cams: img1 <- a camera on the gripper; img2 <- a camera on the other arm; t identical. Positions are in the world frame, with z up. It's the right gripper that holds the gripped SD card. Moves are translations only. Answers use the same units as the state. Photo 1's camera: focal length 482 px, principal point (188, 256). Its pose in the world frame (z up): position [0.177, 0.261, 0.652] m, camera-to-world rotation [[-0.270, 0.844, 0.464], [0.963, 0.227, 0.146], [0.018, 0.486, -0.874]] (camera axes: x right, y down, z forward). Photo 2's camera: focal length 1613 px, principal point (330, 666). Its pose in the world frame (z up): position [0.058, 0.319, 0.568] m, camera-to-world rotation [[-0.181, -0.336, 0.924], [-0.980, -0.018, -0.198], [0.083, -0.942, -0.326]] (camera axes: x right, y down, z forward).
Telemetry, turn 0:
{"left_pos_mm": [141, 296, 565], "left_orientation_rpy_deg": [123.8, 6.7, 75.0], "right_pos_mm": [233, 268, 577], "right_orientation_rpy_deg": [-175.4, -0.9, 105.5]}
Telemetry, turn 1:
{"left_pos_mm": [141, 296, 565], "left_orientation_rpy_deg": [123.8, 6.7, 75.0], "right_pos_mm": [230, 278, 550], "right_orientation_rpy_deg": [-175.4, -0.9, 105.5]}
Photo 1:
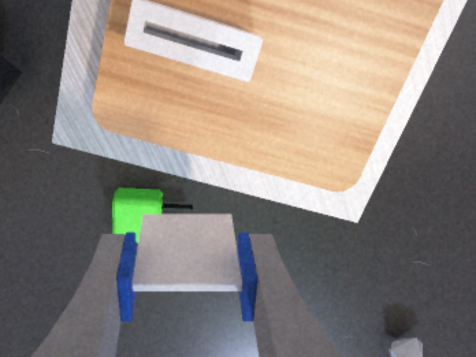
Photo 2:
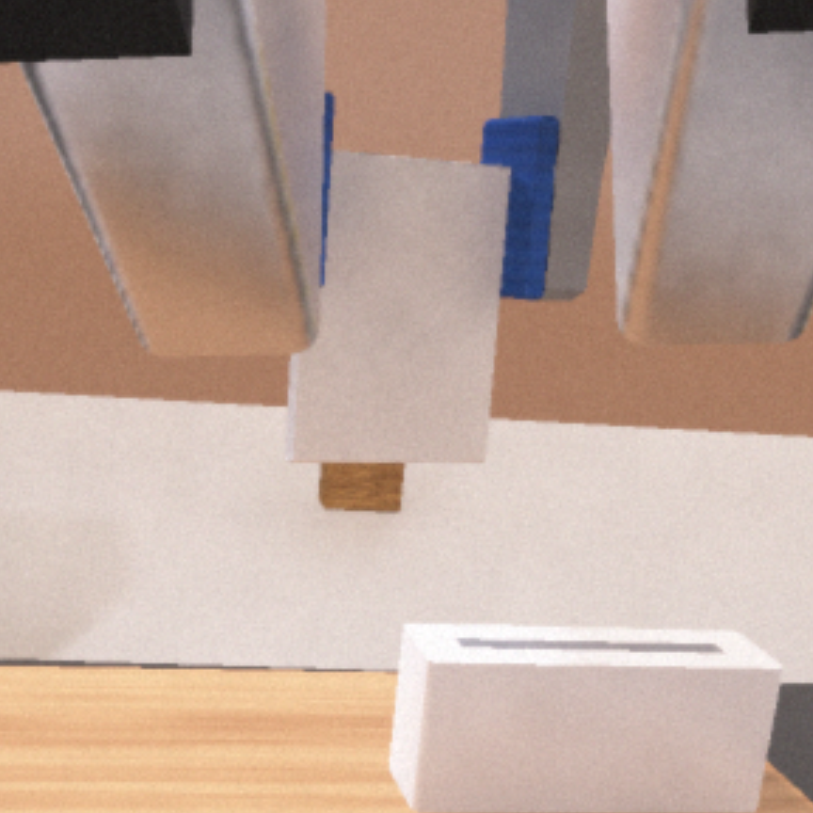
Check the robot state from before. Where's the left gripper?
[141, 296, 565]
